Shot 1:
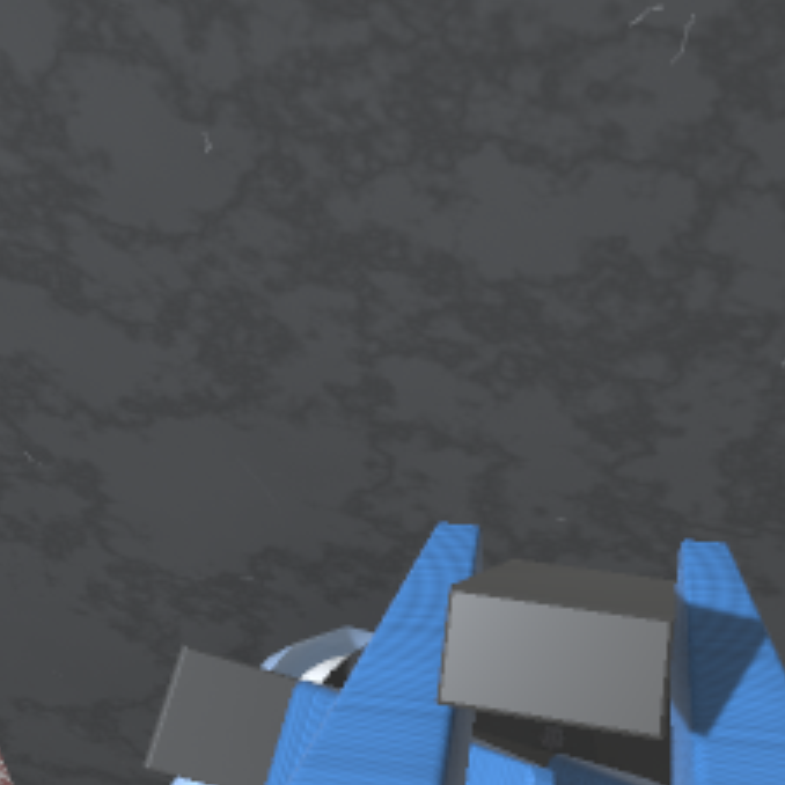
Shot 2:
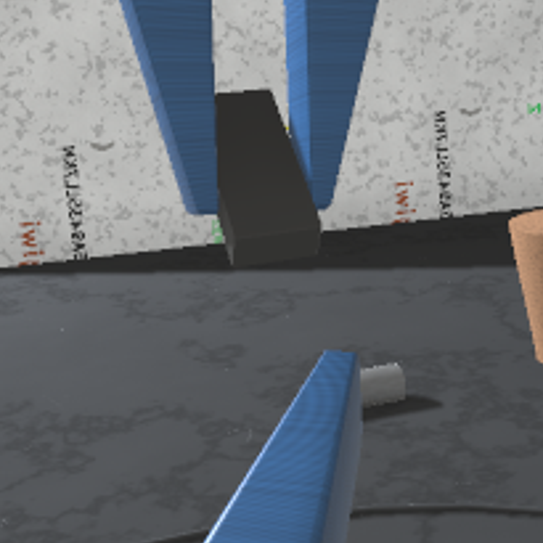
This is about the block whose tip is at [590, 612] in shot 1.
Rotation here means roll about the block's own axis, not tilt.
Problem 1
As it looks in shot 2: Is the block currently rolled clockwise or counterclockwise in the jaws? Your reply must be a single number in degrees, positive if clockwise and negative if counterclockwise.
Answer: -3
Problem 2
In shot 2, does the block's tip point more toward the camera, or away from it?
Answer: Toward
